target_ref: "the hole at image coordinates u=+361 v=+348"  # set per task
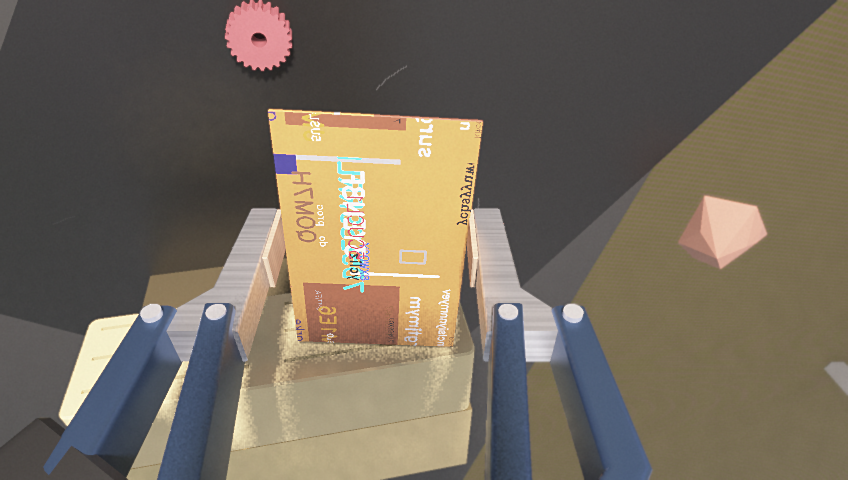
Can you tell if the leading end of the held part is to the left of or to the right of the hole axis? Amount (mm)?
right, 5.1 mm
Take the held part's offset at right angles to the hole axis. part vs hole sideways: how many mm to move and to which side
5.1 mm, left
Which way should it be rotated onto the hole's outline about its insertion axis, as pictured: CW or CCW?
CCW
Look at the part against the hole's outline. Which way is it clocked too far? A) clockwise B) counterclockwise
A
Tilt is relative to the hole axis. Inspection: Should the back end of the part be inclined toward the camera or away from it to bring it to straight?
The back end should be inclined 3° toward the camera.
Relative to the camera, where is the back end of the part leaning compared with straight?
Away from the camera
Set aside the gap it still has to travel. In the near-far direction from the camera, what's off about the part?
It's too near the camera.
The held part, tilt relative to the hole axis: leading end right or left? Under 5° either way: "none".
none
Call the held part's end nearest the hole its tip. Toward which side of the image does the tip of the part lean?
Left
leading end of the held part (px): [375, 343]
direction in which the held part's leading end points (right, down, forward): [-0.06, 0.79, 0.62]
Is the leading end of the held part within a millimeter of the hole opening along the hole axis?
no
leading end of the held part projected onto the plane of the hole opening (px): [376, 353]
